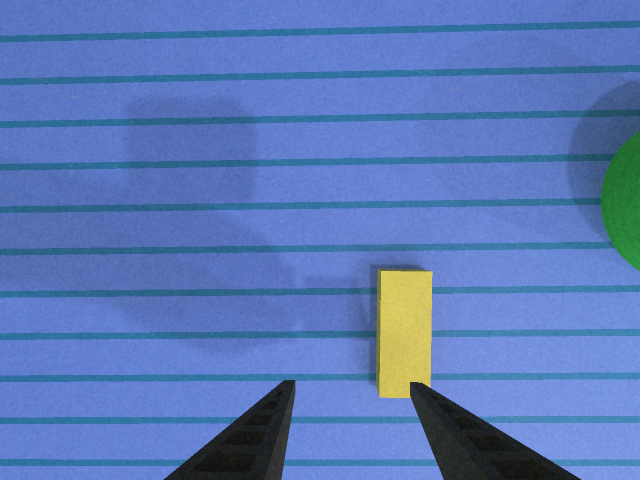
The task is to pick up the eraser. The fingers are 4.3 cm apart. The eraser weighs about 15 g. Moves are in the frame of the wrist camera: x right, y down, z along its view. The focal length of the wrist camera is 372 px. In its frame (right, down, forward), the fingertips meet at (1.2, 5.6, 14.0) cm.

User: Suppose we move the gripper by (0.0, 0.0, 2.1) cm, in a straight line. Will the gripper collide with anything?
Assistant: No

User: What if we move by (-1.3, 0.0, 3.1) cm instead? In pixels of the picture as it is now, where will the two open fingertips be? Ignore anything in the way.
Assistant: (270, 360) and (364, 361)

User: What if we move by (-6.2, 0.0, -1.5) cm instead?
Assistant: (108, 404) and (235, 407)
